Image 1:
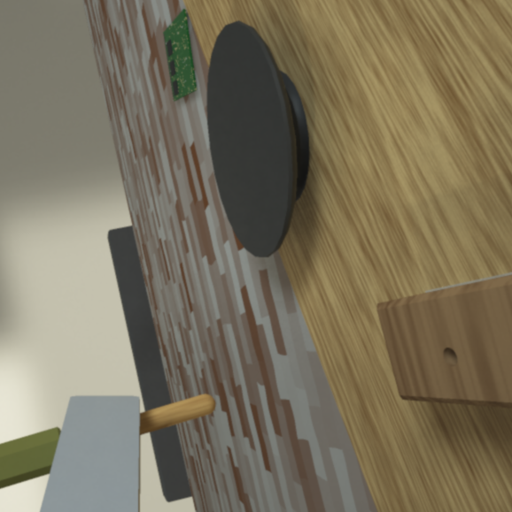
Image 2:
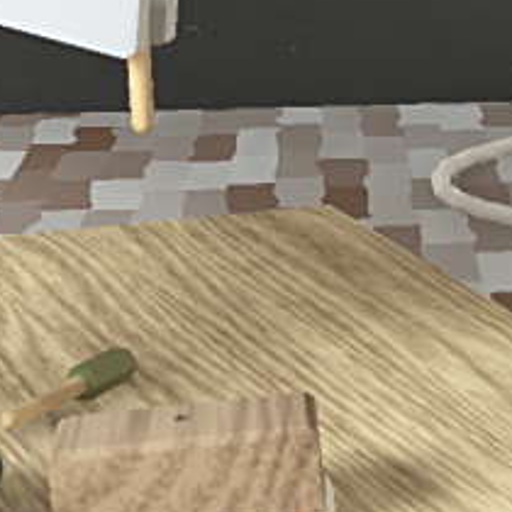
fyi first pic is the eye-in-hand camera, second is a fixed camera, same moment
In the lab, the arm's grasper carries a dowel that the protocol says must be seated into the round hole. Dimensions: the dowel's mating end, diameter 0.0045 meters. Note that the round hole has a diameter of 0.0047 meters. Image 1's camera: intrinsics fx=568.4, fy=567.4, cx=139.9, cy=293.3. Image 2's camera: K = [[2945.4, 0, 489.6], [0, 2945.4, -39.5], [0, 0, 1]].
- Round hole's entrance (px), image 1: [450, 357]
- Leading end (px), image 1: [214, 401]
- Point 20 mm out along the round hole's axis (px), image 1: [377, 375]
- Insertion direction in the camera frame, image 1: [0.96, -0.19, 0.18]
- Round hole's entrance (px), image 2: [185, 417]
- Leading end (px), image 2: [143, 133]
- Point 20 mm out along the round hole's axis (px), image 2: [175, 323]
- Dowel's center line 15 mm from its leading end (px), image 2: [139, 59]
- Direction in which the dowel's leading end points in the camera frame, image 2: [0.05, 1.00, 0.07]
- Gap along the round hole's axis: 60.8 mm
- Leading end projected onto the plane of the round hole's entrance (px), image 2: [174, 423]
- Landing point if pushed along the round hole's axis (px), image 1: [452, 343]

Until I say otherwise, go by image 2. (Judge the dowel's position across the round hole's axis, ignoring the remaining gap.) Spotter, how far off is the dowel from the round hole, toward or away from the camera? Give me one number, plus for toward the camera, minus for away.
+3.0 mm

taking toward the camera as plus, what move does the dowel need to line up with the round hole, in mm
-3.0 mm

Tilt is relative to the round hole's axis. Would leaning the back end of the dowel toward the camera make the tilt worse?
No

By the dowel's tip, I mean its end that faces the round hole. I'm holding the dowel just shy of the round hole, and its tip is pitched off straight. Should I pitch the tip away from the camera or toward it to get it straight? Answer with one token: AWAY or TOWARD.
AWAY
